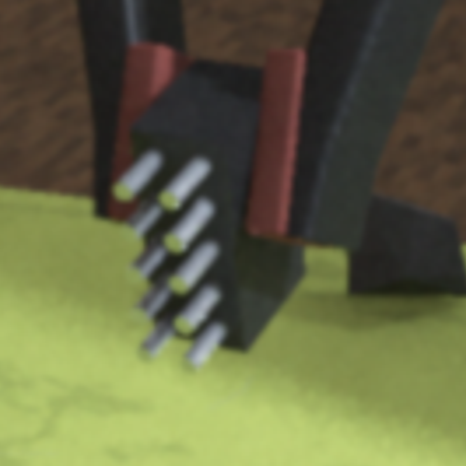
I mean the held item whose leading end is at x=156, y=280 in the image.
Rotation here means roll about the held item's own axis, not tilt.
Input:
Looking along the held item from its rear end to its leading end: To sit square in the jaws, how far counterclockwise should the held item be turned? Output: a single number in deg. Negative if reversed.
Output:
-6
